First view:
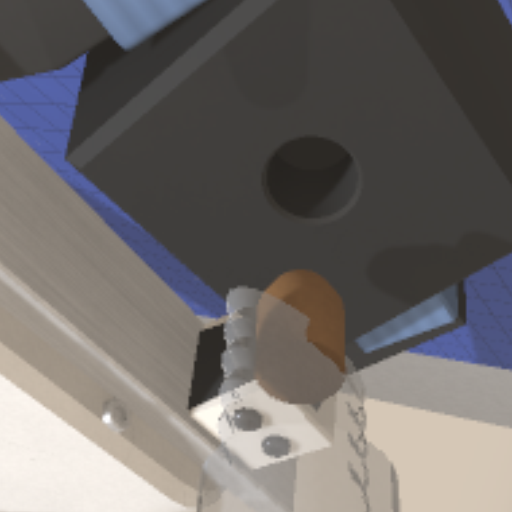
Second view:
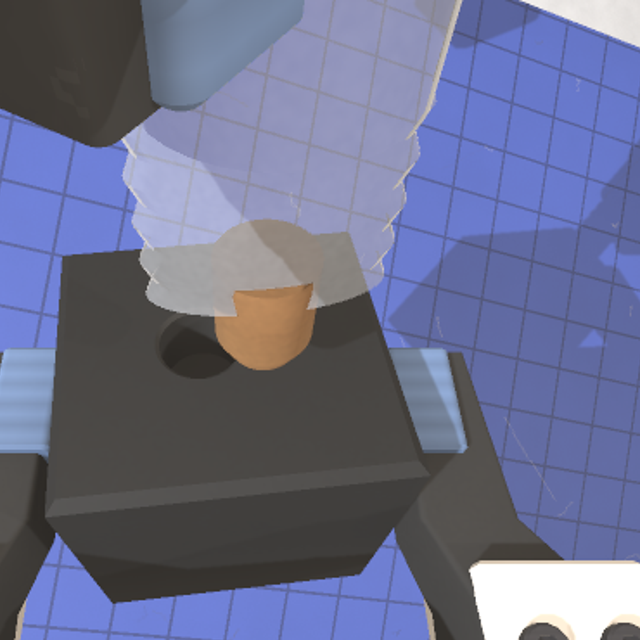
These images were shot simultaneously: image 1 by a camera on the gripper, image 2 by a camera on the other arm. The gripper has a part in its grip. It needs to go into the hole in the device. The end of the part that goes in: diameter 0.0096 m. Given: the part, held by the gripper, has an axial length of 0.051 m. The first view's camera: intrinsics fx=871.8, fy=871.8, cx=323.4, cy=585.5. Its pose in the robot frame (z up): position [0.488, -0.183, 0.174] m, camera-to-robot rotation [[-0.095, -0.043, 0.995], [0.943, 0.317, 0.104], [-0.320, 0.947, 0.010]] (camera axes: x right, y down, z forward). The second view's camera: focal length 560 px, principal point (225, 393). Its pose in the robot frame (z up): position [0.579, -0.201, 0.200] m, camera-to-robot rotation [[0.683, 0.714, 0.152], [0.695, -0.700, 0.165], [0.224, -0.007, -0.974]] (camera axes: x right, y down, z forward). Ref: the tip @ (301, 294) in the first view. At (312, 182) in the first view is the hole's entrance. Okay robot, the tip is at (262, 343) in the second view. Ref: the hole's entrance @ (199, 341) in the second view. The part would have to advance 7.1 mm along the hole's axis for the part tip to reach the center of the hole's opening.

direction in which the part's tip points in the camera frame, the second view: [0.02, 0.55, 0.84]
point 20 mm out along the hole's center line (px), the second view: (189, 202)
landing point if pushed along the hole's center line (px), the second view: (259, 381)
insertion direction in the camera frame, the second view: [0.01, 0.54, 0.84]
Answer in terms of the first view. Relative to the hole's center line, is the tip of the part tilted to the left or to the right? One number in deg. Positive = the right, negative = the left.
0
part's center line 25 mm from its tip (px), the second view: (275, 106)
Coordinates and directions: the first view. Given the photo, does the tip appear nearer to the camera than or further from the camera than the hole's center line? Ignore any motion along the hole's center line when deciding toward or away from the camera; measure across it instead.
further
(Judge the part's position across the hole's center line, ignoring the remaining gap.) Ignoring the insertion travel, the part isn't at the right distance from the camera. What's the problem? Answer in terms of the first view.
It's too far from the camera.
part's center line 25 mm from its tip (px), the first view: (299, 474)
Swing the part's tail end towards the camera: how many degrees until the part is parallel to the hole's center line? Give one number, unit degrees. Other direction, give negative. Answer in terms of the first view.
-1
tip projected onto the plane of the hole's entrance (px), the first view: (301, 251)
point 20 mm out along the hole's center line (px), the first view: (312, 318)
